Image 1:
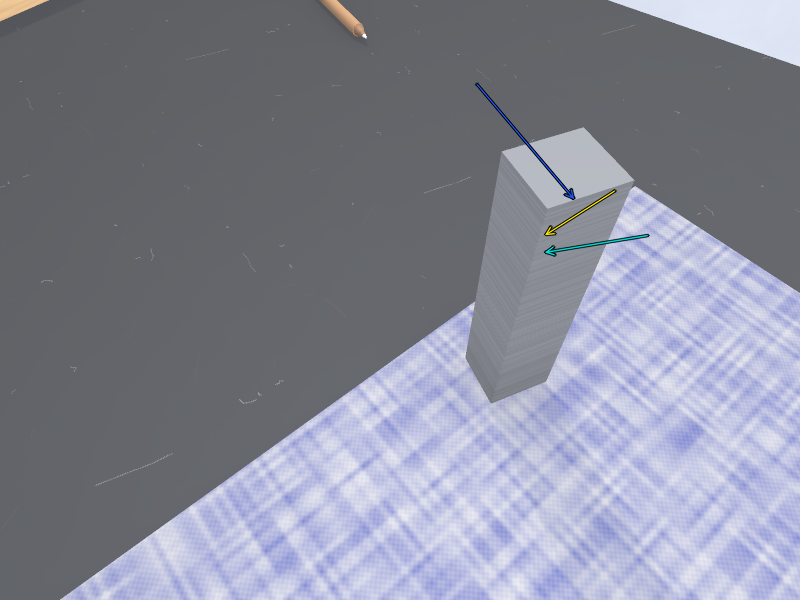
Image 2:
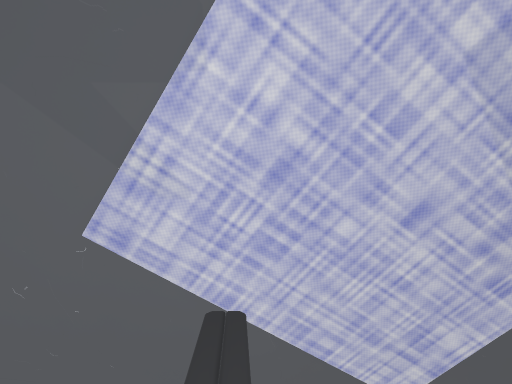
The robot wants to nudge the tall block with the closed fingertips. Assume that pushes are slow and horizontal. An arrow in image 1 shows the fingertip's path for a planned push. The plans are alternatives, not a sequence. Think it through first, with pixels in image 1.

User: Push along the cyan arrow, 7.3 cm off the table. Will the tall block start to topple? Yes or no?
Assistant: Center of mass: (528, 291)
Path: (647, 235) to (546, 252)
The push is 7.3 cm up, and the edge of the base is 1.3 cm past the center of mass.
Tipping takes table friction over about 0.2, and most tables have more.
Answer: Yes

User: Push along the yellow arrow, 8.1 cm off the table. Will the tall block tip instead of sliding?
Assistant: Center of mass: (528, 291)
Path: (614, 190) to (546, 234)
The push is 8.1 cm up, and the edge of the base is 1.3 cm past the center of mass.
Tipping takes table friction over about 0.2, and most tables have more.
Answer: Yes
